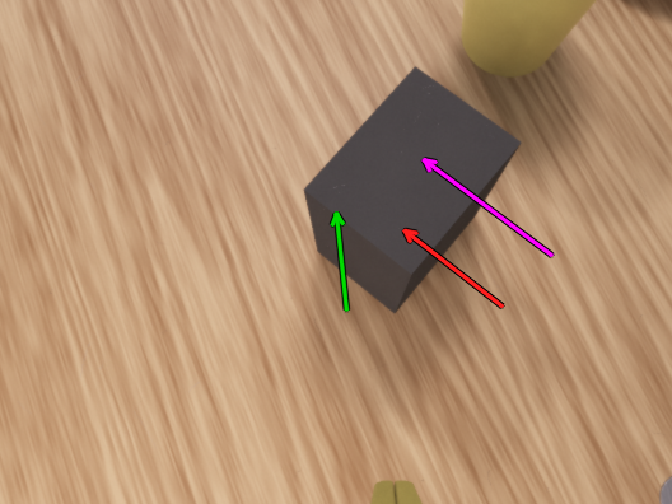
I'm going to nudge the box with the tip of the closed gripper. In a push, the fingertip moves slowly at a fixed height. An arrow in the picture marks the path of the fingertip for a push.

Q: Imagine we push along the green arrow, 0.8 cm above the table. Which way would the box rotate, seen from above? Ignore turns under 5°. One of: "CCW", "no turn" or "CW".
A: CW
